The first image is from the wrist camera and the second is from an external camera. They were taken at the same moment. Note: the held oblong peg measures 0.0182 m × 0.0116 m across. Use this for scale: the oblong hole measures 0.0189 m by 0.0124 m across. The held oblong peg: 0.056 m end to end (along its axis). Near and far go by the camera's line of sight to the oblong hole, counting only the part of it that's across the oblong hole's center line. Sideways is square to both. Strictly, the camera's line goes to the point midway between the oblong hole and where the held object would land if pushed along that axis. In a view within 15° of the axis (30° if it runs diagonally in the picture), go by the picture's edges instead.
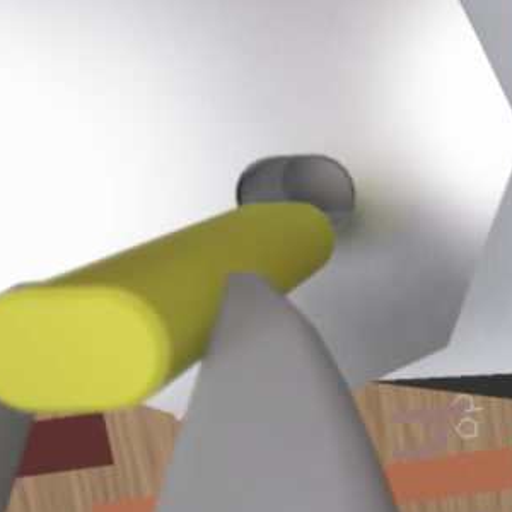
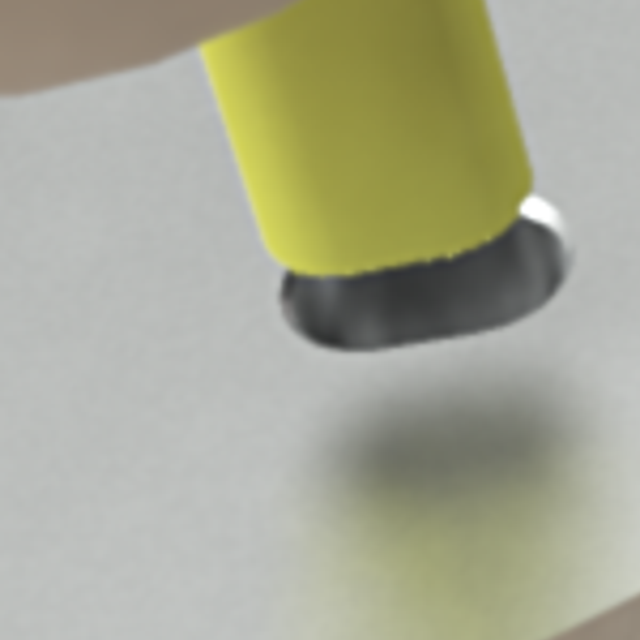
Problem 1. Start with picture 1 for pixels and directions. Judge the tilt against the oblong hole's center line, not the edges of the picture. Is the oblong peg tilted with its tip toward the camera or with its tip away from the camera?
It's tilted 3° with its tip toward the camera.

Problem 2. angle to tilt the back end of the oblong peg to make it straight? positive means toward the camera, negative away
+3°

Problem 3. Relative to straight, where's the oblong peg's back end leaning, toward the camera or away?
It's leaning away from the camera.

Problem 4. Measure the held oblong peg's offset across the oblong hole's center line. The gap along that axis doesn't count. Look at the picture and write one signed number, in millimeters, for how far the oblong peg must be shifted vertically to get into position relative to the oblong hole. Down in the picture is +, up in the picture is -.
-5.0 mm

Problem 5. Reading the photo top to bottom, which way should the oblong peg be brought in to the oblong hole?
Toward the top
